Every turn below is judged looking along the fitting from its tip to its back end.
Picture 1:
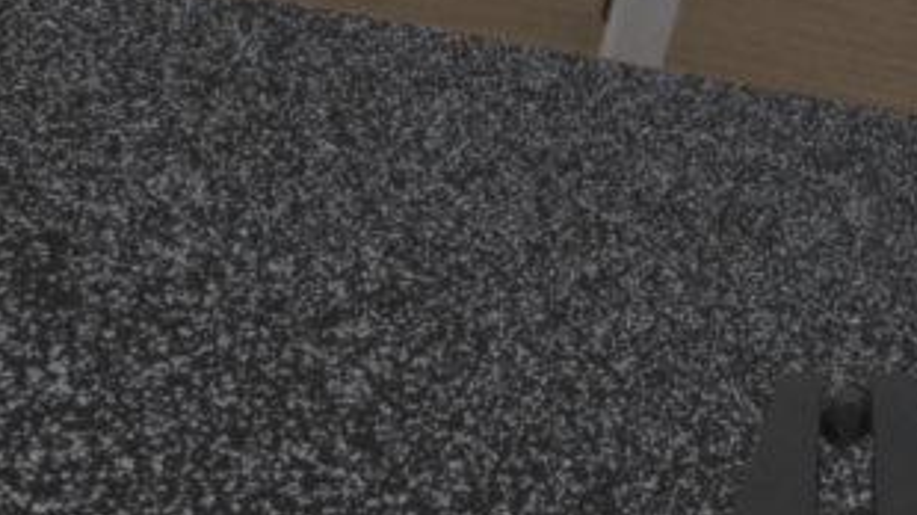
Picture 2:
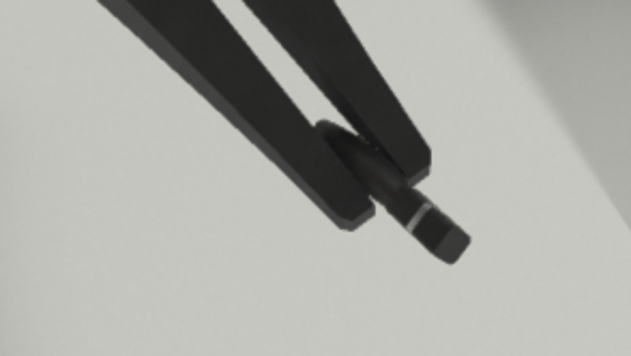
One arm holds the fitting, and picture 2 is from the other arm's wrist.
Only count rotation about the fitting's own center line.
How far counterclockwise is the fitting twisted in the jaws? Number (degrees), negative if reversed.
23.3
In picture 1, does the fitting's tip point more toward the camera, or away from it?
Away
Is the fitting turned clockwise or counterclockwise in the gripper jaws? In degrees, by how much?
Counterclockwise, 23.3°
